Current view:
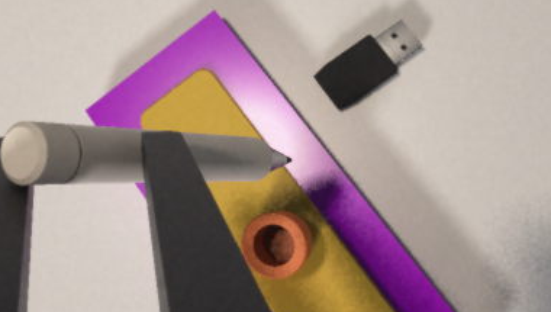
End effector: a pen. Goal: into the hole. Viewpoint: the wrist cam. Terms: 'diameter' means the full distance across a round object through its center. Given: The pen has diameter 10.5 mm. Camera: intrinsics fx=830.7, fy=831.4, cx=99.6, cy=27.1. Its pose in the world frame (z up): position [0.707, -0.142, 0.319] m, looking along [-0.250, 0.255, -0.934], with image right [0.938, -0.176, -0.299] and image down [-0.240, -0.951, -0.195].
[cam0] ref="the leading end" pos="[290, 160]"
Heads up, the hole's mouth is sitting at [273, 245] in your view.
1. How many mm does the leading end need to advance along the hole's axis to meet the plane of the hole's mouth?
Unclear from nearly end-on: roughly 40 to 68 mm. A look from the side would settle it.
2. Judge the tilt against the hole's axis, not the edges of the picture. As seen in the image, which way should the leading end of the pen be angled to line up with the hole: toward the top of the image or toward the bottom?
bottom
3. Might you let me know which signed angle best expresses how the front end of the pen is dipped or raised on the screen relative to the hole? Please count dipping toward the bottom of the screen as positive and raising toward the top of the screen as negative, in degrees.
-2°
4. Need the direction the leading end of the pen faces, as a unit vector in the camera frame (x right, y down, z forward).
[0.61, 0.14, 0.78]
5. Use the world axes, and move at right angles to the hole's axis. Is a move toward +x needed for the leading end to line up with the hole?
no
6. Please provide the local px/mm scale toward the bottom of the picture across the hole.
3.3
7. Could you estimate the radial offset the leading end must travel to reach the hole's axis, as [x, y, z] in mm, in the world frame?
[-14.4, -21.8, 0.0]
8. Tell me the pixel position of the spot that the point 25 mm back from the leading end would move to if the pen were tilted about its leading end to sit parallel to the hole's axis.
[281, 155]
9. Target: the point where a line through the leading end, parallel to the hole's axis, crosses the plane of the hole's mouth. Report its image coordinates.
[303, 167]
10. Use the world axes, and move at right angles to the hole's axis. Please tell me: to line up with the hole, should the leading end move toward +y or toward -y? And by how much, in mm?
21.8 mm -y
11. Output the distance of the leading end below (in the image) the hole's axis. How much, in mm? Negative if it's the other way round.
-24.0
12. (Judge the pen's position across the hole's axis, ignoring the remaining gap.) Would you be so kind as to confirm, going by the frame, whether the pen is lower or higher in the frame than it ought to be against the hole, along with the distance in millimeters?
Higher, 24.0 mm
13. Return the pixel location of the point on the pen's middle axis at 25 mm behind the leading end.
[245, 158]
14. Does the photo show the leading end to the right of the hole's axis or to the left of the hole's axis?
right
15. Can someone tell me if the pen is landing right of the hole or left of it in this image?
It's landing right of it.
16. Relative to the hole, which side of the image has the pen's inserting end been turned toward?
Right
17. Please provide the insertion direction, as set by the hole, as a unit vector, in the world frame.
[0.00, 0.00, -1.00]
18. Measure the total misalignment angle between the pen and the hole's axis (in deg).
20
